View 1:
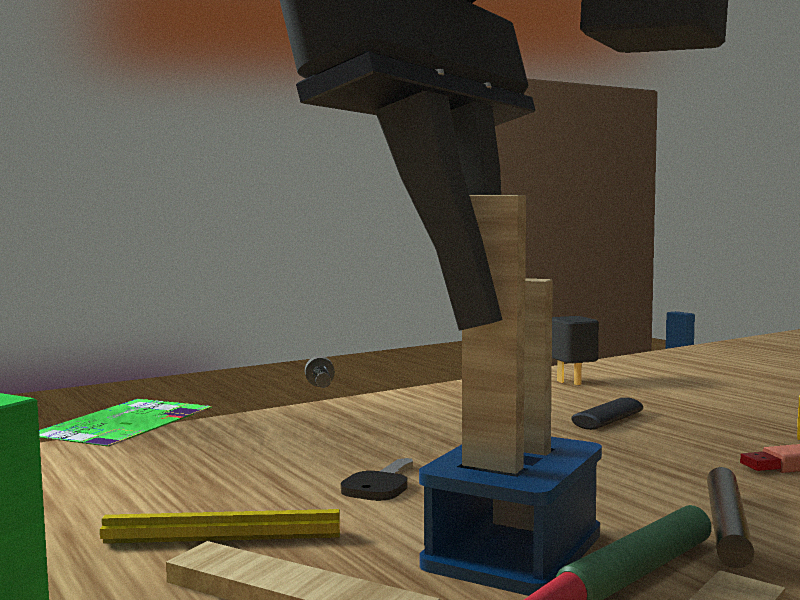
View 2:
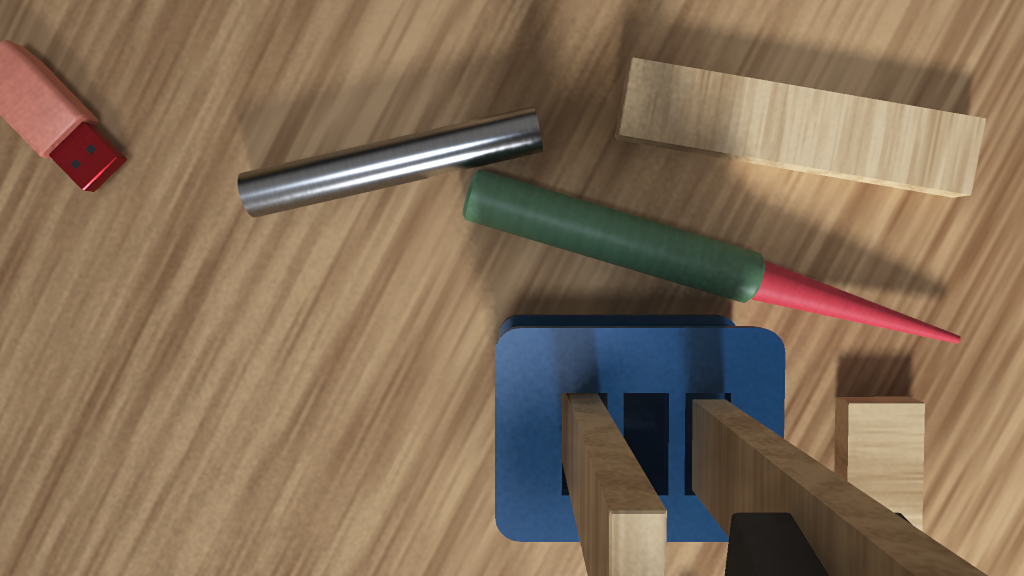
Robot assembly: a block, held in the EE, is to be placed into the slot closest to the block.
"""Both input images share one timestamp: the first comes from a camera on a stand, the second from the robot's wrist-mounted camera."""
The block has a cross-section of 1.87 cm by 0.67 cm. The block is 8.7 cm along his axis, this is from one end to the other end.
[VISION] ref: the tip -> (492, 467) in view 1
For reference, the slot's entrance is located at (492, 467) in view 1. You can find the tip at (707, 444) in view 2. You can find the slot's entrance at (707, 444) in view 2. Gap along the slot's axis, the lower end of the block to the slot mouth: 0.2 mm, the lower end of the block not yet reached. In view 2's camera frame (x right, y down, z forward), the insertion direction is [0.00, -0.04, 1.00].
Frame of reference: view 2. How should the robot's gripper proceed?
It's lined up and straight, so slide it straight in.
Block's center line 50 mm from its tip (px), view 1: (493, 313)
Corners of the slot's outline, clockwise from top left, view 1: (455, 467), (468, 459), (528, 468), (517, 476)
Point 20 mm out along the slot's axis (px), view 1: (492, 407)
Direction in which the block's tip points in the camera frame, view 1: [0.01, 0.99, 0.12]
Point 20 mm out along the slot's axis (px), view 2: (740, 477)
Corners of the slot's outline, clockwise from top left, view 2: (685, 392), (730, 392), (729, 495), (684, 495)
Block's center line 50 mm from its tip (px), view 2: (821, 553)
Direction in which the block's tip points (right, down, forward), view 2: [0.00, -0.04, 1.00]
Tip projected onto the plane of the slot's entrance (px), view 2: (707, 443)
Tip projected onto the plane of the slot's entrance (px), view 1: (492, 467)
